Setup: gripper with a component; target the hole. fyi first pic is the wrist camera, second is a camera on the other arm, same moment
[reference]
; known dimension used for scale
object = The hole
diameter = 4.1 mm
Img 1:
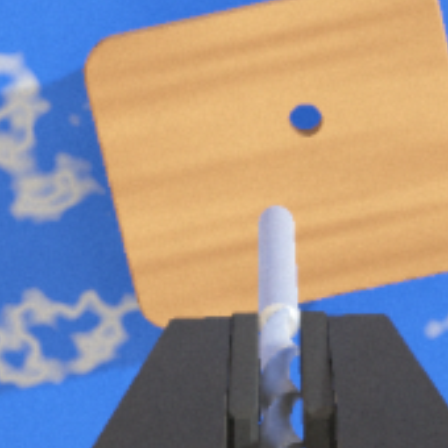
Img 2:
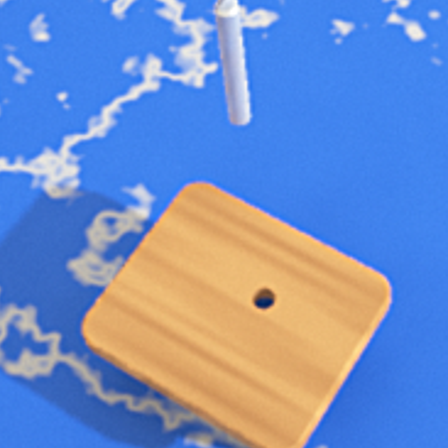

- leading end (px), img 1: [276, 221]
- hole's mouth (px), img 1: [305, 120]
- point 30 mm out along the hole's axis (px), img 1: [312, 192]
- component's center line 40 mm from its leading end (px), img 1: [280, 405]
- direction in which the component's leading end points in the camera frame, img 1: [0.01, -0.13, 0.99]
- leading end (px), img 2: [239, 117]
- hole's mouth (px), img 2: [263, 298]
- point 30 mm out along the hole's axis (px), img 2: [253, 210]
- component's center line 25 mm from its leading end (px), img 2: [226, 7]
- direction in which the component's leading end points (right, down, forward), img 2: [0.05, 0.60, 0.80]
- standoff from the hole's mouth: 48 mm
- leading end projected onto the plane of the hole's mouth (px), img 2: [259, 274]
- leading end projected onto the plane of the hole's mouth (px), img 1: [273, 98]
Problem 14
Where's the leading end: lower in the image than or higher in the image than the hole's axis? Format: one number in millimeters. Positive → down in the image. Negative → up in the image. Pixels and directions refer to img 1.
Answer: -3
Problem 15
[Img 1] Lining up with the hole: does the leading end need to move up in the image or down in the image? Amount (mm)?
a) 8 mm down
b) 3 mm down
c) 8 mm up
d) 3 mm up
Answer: b
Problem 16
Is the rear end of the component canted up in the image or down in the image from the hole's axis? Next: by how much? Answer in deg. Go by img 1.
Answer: 0°
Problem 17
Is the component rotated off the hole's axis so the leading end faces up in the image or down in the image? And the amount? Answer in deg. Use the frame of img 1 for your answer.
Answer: 0°
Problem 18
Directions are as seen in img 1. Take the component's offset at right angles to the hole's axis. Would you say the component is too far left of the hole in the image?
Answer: Yes
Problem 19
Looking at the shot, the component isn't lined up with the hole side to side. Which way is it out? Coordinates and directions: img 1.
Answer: Left
